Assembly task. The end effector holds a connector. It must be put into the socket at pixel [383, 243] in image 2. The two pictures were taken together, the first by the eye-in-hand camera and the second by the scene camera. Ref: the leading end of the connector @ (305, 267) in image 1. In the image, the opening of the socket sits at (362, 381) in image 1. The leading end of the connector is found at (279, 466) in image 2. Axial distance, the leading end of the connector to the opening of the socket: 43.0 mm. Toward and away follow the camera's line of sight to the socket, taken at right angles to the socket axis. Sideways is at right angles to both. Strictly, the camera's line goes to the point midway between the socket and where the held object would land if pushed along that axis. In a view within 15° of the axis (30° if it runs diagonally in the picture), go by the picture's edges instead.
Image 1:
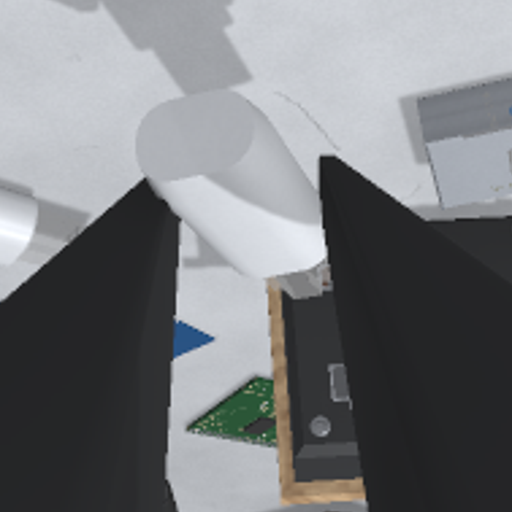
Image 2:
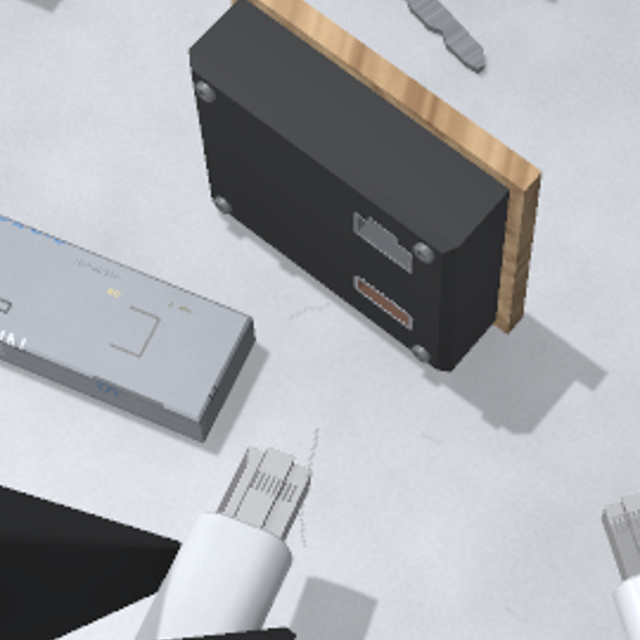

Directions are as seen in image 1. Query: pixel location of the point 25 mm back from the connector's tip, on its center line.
(260, 214)
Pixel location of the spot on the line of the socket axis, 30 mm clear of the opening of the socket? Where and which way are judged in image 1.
(373, 311)
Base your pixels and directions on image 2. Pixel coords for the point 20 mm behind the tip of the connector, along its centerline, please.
(232, 563)
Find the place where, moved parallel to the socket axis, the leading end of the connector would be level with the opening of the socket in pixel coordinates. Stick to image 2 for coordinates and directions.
(437, 288)
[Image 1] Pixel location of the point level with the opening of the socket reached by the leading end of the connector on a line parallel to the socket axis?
(301, 374)
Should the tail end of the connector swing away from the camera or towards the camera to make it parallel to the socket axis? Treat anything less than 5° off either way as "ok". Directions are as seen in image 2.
away
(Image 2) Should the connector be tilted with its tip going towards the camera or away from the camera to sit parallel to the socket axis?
towards
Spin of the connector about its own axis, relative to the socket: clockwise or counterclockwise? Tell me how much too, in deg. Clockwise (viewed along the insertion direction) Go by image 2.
0°
